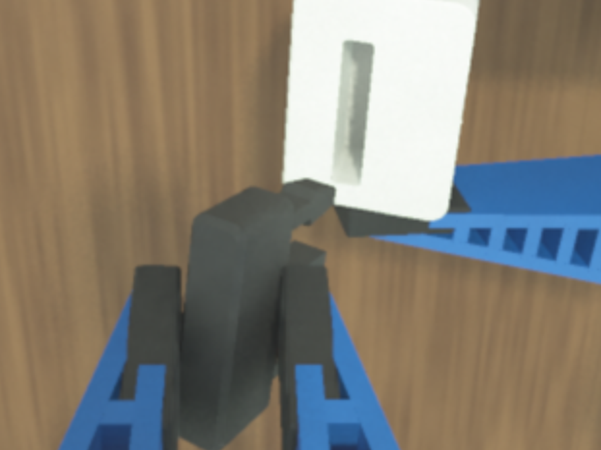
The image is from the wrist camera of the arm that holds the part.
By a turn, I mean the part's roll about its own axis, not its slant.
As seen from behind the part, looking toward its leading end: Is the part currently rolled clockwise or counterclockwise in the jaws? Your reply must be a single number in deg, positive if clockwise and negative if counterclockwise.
7
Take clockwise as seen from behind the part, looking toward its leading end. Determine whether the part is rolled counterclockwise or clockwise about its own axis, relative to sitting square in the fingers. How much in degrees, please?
Clockwise, 7°
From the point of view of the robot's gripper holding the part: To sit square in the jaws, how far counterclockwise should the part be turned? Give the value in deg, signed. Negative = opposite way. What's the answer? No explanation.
7
